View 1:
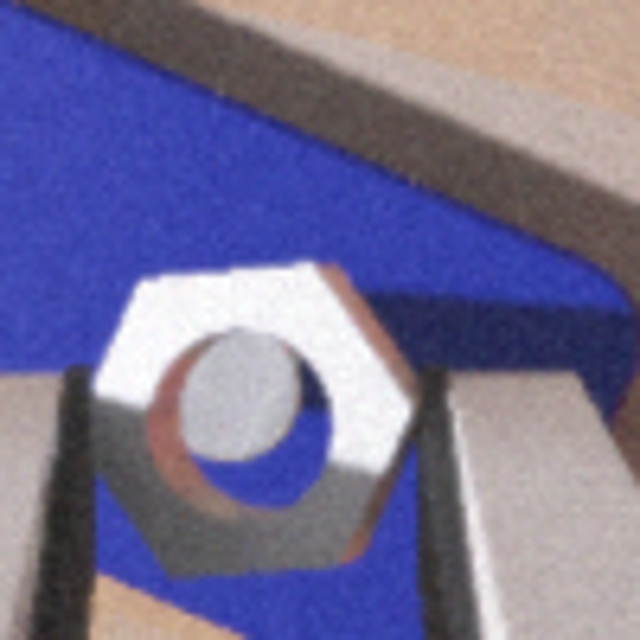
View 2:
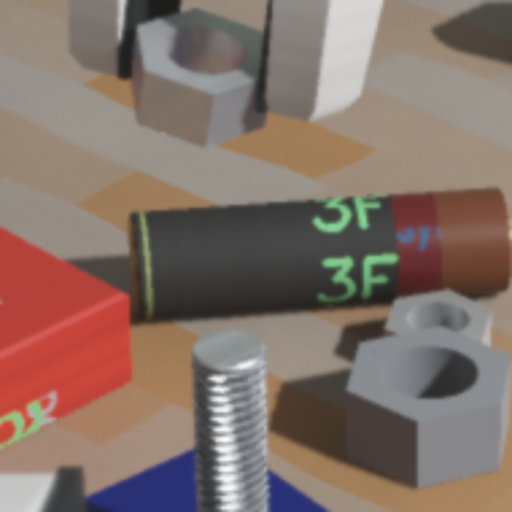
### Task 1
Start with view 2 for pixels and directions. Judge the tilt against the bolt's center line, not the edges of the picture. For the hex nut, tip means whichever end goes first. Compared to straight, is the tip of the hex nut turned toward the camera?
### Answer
No
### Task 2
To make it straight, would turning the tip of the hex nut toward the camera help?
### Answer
Yes
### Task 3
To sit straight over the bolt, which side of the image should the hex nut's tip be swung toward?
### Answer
Right
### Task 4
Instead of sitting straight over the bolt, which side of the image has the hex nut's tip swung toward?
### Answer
Left
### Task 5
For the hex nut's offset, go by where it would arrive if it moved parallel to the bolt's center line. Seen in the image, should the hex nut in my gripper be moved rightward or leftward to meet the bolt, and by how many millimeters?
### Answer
Rightward, 2.7 mm
